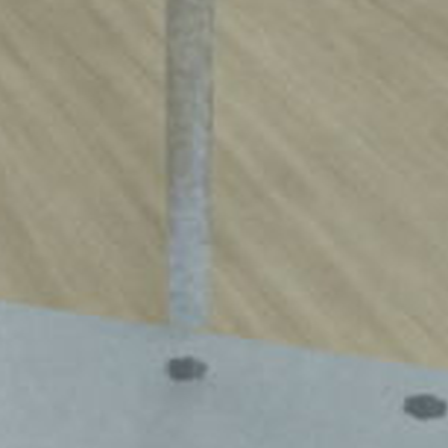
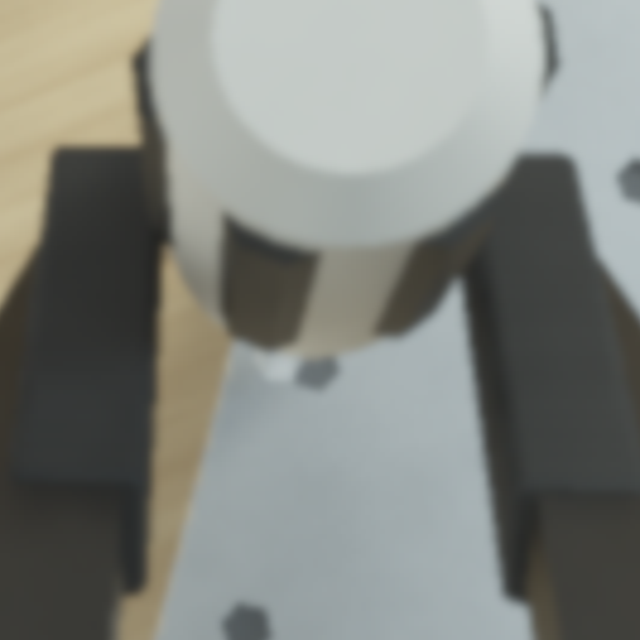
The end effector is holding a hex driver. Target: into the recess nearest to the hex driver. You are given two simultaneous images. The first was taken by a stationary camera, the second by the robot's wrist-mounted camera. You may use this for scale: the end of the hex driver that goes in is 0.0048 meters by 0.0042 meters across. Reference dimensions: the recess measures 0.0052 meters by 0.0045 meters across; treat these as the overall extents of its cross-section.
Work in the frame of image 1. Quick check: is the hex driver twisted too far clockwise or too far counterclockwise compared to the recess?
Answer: counterclockwise
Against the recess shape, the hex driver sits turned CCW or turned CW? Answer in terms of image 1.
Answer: CCW
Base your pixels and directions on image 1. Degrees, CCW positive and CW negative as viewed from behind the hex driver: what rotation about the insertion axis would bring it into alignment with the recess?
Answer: -13.7°
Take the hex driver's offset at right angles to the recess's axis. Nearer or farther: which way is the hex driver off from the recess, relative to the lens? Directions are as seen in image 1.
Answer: Farther
